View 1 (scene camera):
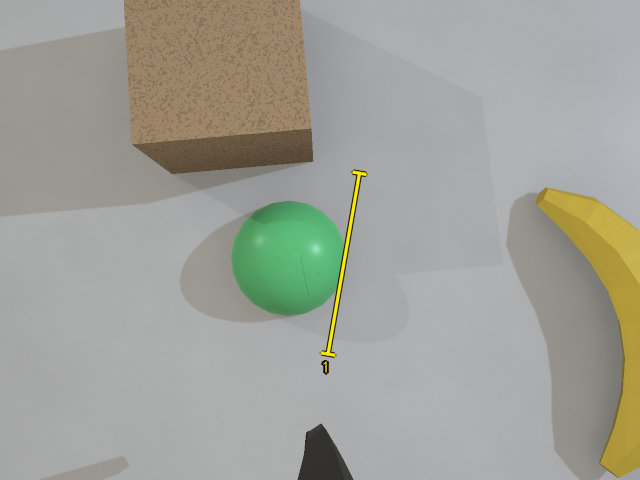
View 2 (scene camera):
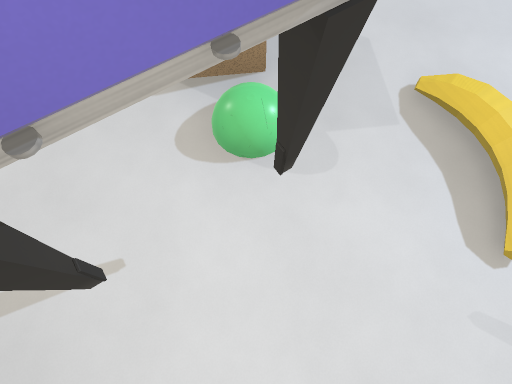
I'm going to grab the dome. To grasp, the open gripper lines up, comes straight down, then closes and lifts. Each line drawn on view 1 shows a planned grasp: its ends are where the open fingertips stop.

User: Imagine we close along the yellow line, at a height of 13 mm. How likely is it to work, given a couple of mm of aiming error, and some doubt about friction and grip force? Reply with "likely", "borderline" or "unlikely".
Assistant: unlikely

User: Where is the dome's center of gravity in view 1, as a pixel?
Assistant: [287, 256]
